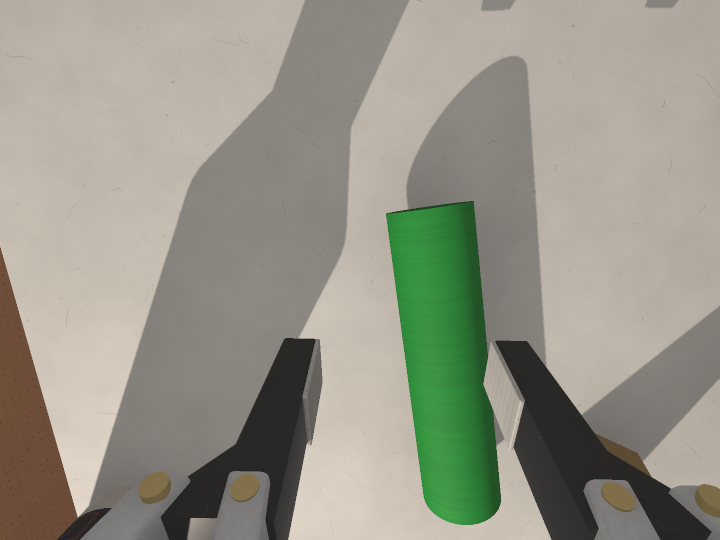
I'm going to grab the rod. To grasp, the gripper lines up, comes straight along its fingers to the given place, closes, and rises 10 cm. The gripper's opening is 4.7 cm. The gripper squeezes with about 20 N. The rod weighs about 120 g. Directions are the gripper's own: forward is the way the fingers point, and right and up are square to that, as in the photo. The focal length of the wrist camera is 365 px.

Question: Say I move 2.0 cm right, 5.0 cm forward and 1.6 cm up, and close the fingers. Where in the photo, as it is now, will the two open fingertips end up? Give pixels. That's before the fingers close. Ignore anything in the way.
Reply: [387, 246] and [508, 246]

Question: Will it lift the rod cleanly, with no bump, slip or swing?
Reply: No

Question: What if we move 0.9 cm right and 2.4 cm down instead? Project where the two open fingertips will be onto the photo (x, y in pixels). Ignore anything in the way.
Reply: [355, 422] and [506, 425]

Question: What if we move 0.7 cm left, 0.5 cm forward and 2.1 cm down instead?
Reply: [305, 402] and [451, 404]

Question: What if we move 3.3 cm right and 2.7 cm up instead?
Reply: [444, 276] and [634, 277]

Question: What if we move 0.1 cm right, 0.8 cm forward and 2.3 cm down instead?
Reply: [330, 400] and [472, 403]

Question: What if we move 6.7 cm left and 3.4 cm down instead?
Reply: [125, 440] and [265, 443]

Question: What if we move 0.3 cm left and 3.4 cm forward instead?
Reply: [325, 301] and [452, 303]

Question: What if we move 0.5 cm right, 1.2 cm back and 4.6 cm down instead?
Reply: [341, 504] and [494, 508]
